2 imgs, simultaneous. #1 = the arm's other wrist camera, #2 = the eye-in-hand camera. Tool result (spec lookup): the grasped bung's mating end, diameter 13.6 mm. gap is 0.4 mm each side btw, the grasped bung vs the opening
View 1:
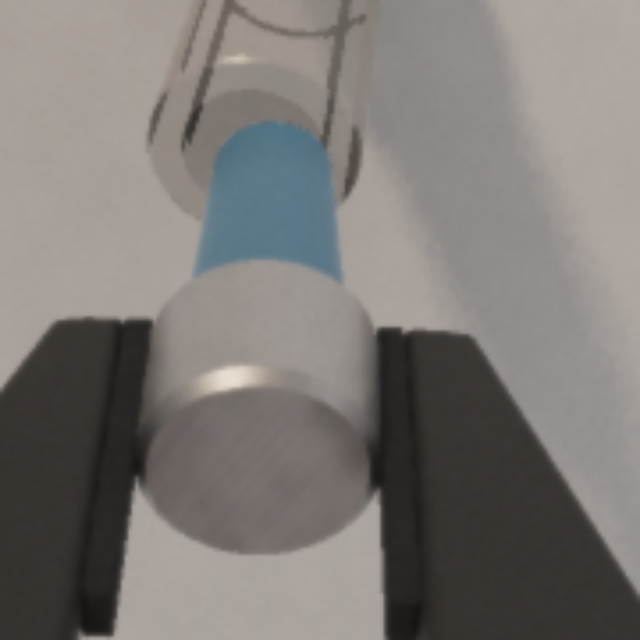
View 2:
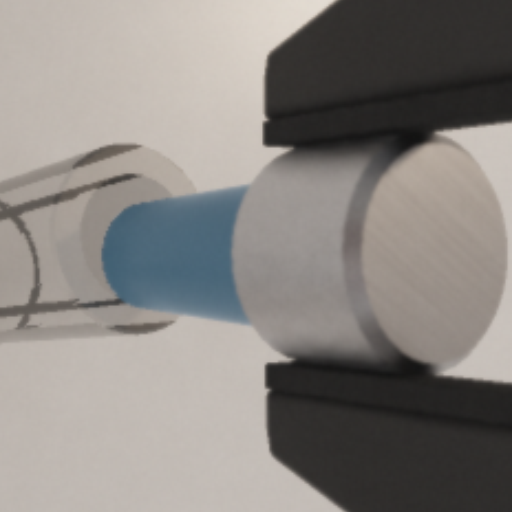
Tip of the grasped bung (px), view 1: (272, 171)
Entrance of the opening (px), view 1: (253, 151)
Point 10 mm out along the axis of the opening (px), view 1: (239, 211)
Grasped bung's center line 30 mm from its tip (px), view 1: (262, 383)
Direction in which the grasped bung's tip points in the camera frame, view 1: [-0.02, -0.43, 0.90]
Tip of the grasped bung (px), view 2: (147, 255)
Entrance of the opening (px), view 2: (136, 237)
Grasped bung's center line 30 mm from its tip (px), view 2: (347, 254)
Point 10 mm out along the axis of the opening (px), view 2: (191, 227)
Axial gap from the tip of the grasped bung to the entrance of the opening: 2.4 mm
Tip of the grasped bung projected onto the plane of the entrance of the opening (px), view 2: (134, 257)
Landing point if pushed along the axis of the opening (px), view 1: (275, 157)

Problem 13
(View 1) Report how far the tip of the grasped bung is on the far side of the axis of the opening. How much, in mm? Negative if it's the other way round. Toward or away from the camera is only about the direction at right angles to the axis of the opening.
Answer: +0.1

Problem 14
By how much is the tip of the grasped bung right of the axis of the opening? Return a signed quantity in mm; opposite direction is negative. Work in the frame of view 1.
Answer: +2.3

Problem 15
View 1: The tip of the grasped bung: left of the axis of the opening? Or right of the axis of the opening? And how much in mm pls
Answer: Right, 2.3 mm

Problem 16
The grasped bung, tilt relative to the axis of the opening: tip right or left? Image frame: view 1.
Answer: Left

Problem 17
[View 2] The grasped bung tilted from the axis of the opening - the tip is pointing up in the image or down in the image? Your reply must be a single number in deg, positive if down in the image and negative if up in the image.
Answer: -5

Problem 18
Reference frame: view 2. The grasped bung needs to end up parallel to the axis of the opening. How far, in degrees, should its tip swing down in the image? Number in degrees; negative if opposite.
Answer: +5
